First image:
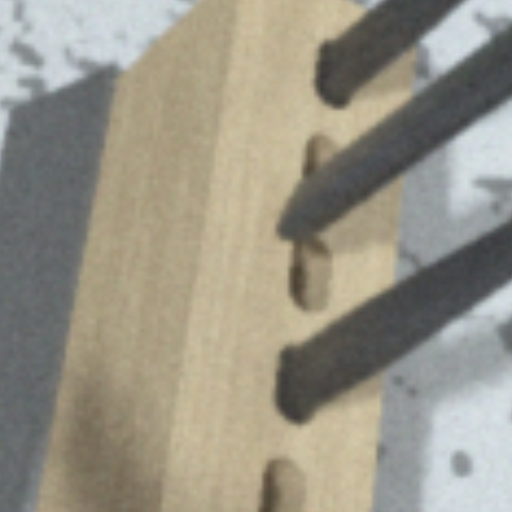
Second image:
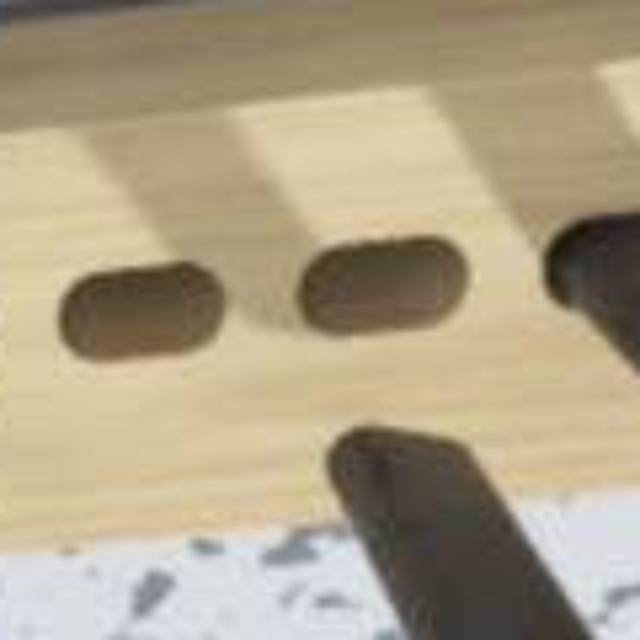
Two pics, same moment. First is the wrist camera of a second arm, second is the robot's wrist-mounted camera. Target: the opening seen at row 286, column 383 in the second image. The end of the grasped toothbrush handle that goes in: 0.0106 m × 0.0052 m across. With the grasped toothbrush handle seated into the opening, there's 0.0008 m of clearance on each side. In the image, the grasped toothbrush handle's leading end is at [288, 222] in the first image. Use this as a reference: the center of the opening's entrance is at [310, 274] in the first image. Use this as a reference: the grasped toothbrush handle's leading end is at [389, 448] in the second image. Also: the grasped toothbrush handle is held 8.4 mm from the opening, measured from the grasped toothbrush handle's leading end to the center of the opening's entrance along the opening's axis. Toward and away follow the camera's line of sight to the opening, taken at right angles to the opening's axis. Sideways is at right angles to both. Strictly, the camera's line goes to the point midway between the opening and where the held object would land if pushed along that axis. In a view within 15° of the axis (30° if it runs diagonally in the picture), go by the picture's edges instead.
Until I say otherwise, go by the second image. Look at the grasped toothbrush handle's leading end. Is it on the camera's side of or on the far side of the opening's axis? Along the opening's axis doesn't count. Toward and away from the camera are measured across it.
Far side
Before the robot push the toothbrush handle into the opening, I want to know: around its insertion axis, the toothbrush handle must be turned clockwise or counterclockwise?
Counterclockwise
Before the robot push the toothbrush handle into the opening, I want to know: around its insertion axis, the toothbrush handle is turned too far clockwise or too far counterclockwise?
Too far clockwise
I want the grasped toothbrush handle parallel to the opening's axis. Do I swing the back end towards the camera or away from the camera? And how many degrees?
0°
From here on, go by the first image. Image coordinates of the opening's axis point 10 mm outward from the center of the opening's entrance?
[349, 247]
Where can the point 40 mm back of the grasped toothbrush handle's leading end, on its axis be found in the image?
[462, 96]
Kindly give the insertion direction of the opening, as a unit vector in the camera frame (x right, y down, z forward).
[-0.49, 0.40, 0.78]
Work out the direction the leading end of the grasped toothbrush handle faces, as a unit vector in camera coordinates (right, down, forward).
[-0.49, 0.40, 0.78]
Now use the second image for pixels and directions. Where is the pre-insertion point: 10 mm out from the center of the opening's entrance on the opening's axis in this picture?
[410, 327]
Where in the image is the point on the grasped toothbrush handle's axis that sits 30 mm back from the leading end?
[485, 614]
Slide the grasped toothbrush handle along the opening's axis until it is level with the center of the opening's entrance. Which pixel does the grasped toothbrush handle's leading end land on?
[368, 410]
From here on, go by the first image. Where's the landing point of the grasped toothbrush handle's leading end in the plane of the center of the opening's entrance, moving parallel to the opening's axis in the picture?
[257, 245]
